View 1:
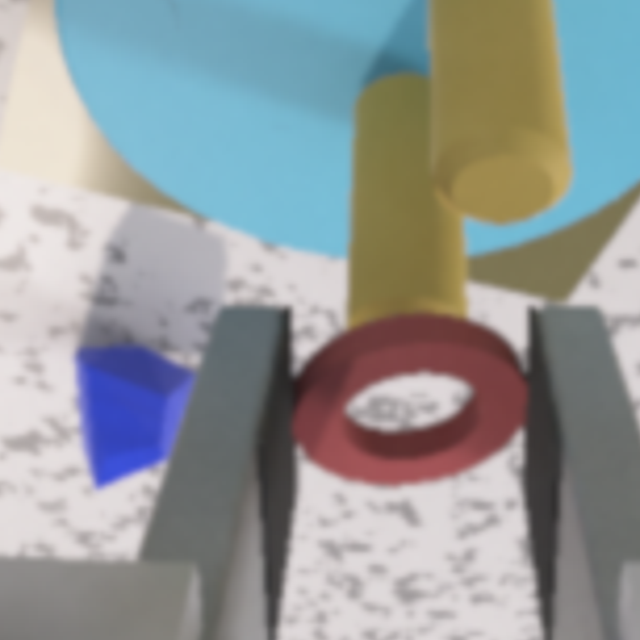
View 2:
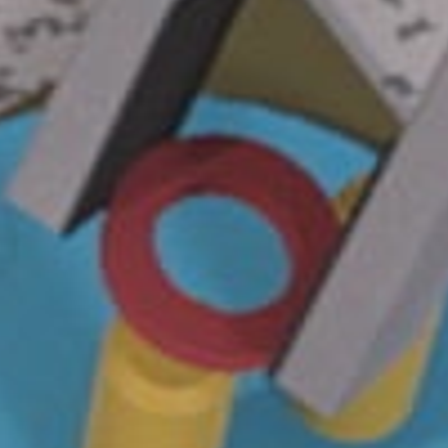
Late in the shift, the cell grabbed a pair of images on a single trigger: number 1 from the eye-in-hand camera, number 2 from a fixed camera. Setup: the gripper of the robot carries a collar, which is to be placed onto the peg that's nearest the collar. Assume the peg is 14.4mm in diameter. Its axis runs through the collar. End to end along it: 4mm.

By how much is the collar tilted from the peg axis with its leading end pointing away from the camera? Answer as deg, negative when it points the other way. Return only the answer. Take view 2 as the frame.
0
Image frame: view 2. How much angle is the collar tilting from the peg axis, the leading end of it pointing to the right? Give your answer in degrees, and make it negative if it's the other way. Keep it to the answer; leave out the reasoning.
-8
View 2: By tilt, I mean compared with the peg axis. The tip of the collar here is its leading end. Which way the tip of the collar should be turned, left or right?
It should be turned to the right.
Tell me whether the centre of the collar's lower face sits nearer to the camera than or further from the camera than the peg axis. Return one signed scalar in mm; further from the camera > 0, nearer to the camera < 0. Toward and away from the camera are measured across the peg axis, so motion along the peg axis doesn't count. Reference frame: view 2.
+5.4
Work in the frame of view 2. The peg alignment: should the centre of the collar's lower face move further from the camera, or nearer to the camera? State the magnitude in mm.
5.4 mm nearer
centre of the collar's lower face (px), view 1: (407, 387)
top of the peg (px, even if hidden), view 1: (406, 348)
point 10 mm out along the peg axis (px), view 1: (406, 420)
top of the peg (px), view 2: (173, 344)
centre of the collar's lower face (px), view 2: (217, 261)
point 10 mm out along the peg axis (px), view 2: (183, 300)
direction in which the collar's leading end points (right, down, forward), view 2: [-0.18, 0.42, 0.89]
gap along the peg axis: 9.7 mm
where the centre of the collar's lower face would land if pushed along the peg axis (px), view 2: (207, 304)
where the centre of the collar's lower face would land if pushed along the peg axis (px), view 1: (407, 316)
